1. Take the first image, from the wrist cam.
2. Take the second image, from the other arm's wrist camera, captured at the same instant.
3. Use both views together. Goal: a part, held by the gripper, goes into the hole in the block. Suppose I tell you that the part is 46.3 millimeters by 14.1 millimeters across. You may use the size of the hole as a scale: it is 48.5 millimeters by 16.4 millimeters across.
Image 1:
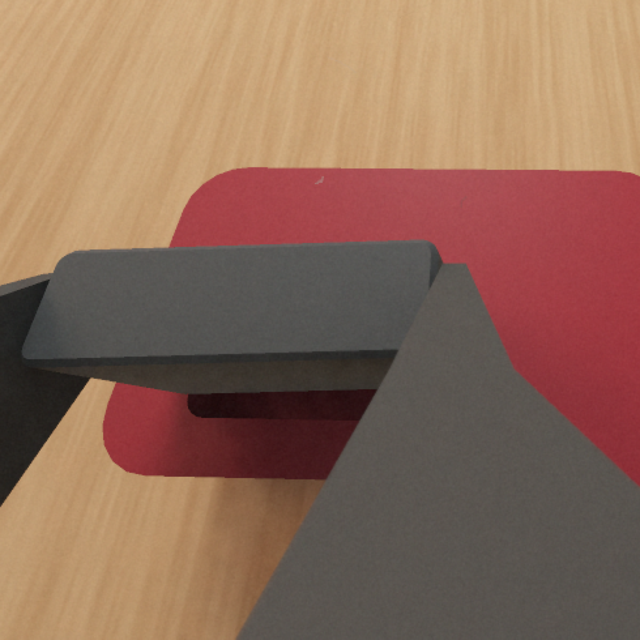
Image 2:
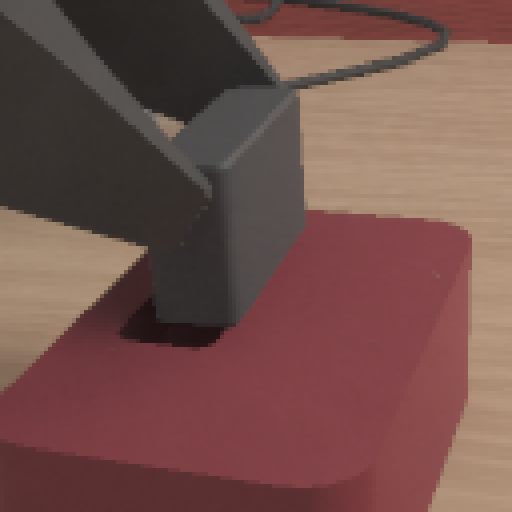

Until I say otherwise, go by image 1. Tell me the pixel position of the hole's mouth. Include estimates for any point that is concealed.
(344, 366)
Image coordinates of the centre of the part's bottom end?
(325, 346)
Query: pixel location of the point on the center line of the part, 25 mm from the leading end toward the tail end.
(239, 301)
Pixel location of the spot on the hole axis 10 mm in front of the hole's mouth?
(320, 352)
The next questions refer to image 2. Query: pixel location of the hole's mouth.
(213, 281)
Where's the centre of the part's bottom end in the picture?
(237, 271)
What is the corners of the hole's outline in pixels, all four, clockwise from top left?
(216, 226), (299, 233), (210, 350), (111, 338)
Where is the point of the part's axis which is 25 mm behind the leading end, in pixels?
(226, 129)
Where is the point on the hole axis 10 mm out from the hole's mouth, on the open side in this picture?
(210, 226)
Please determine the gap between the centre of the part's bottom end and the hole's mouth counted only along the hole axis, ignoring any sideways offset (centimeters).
0.1 cm
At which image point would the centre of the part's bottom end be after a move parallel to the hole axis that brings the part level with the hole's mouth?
(237, 274)
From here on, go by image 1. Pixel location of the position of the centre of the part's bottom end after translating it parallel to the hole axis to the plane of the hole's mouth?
(326, 347)
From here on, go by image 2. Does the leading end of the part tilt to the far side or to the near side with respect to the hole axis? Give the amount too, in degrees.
Near side, 1°
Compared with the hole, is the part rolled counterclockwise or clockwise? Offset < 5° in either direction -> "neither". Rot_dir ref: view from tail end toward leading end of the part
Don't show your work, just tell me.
neither
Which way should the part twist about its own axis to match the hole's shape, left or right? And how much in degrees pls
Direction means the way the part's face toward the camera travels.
Left, 2°
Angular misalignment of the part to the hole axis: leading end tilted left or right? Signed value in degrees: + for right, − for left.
2
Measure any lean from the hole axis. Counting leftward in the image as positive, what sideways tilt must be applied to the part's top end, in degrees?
-2°
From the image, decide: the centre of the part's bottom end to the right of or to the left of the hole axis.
Right
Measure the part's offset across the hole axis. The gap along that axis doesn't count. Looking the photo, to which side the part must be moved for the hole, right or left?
Left
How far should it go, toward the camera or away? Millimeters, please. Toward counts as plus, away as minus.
+2 mm
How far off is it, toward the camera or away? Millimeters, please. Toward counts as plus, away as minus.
-2 mm
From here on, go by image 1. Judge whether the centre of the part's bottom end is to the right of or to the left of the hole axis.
Left
